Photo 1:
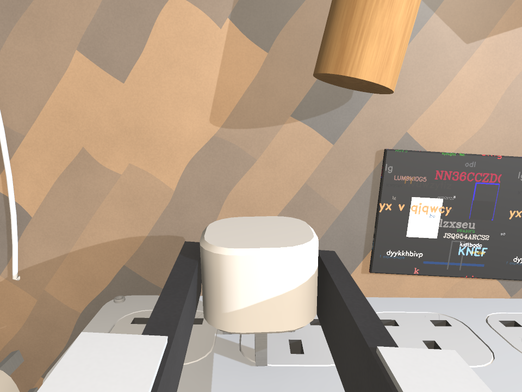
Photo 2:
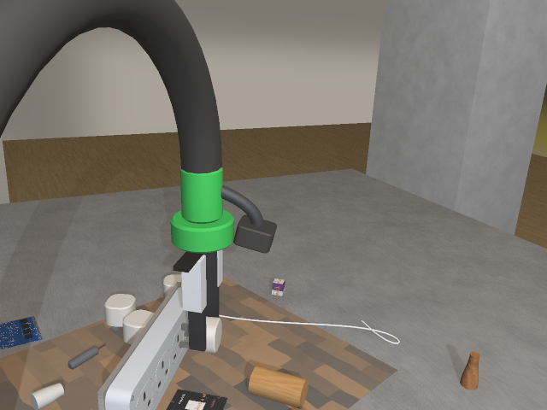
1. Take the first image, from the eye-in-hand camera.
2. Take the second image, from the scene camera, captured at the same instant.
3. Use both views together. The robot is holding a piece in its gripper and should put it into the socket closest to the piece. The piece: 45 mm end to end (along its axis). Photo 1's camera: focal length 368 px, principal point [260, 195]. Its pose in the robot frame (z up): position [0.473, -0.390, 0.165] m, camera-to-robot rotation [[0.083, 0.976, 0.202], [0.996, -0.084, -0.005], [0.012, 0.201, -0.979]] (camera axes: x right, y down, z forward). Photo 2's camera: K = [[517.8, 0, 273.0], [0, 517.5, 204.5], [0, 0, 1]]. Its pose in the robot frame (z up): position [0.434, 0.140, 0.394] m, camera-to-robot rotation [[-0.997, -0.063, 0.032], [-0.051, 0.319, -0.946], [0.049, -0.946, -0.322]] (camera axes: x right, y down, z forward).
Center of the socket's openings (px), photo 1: [294, 335]
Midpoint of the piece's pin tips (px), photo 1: [260, 345]
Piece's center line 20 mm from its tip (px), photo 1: [259, 296]
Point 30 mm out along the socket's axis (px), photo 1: [296, 262]
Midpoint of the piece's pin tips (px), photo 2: [181, 332]
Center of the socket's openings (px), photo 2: [178, 344]
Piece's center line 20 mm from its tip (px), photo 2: [198, 333]
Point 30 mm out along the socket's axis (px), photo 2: [202, 347]
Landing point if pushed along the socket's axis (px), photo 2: [181, 332]
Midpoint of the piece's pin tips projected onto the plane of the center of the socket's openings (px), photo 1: [260, 347]
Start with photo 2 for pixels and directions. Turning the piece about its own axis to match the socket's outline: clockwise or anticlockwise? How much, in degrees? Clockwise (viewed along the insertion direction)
2 degrees clockwise
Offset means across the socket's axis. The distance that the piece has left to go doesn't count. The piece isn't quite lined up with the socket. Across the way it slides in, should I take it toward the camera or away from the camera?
toward
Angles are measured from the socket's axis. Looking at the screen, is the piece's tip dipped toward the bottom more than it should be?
Yes
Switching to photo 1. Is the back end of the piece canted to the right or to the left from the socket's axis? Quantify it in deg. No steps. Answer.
1 degree left
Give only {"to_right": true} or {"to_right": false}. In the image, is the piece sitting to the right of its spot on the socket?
{"to_right": false}
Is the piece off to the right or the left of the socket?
It's off to the left.
